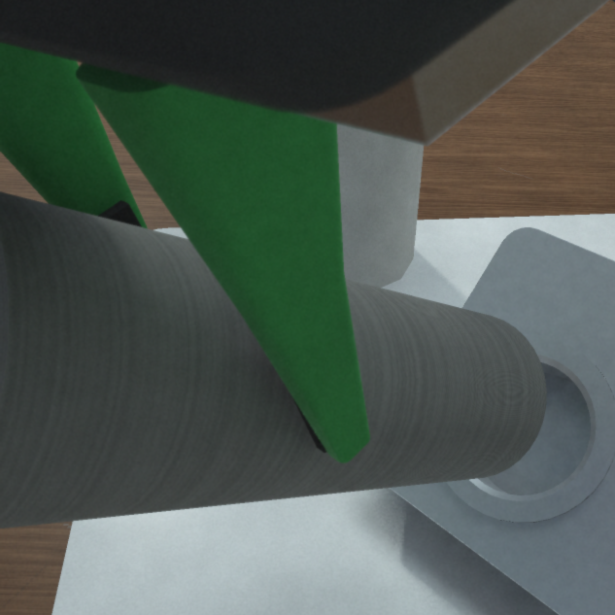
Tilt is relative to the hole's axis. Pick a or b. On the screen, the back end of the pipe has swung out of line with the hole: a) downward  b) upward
a
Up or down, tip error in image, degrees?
Up 8°
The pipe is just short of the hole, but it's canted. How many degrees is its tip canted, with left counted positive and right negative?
-12°
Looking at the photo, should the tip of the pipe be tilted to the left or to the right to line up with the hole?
To the left.
